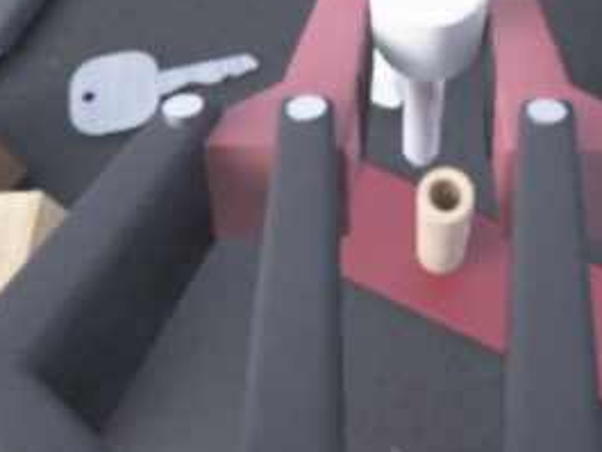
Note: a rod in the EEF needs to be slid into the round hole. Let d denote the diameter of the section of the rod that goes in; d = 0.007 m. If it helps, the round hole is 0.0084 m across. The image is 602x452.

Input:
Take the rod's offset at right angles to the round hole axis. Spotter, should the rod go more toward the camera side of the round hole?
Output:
No
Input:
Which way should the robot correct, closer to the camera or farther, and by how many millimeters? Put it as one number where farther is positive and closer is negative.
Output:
+1.1 mm
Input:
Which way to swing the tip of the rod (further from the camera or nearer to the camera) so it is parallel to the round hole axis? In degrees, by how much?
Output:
0°
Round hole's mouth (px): [446, 194]
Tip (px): [420, 155]
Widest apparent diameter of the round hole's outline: 34 px
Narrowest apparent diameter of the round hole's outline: 33 px
